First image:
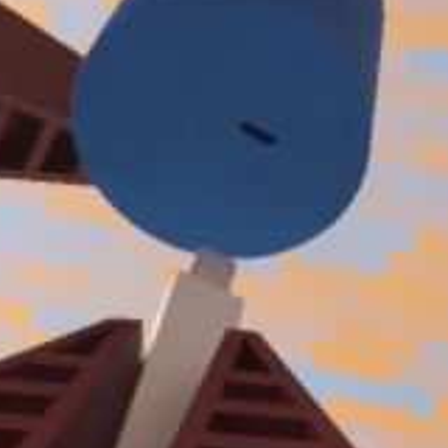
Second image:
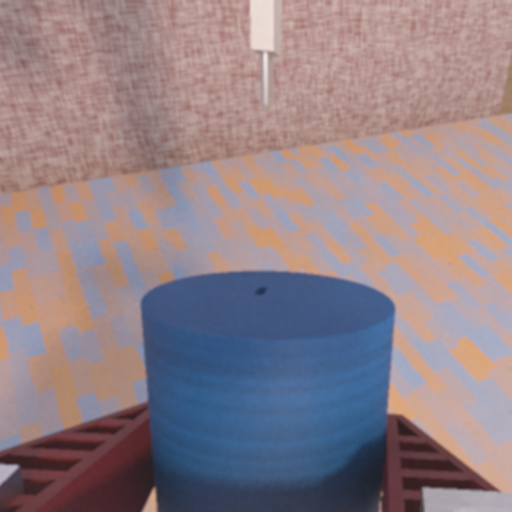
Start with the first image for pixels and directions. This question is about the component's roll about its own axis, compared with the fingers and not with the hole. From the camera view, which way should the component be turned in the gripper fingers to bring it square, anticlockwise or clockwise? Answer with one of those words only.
anticlockwise
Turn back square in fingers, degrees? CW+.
-24.1°
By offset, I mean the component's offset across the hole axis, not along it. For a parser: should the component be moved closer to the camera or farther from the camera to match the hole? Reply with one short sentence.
It should be moved closer to the camera.
